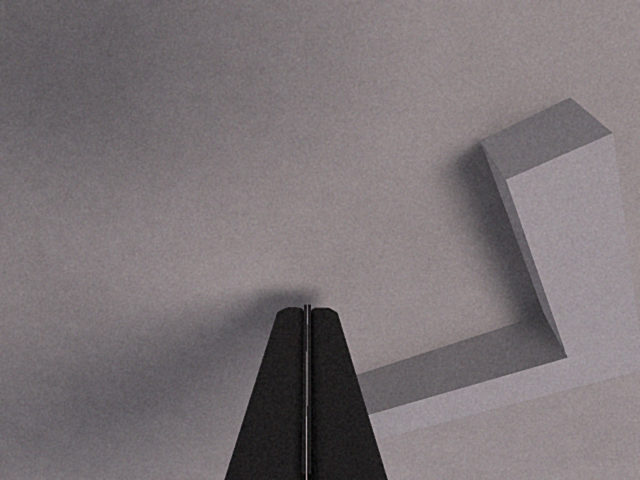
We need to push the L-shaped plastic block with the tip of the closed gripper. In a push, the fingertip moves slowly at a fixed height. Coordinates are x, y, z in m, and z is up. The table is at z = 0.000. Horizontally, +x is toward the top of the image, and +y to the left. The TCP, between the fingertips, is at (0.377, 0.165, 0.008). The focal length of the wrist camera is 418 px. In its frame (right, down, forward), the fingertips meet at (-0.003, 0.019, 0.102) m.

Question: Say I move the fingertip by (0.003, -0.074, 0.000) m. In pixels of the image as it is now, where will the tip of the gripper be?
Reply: (611, 307)

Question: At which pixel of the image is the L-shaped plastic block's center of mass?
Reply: (515, 326)

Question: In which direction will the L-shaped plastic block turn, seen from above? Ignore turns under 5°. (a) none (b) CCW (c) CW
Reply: c

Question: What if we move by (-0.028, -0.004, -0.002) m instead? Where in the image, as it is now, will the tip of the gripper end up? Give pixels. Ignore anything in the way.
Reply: (324, 374)

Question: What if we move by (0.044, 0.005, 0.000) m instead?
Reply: (272, 162)

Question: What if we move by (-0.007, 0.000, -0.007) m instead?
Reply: (307, 314)

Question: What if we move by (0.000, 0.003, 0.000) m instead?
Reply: (296, 318)

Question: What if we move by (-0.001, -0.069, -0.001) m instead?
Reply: (582, 315)
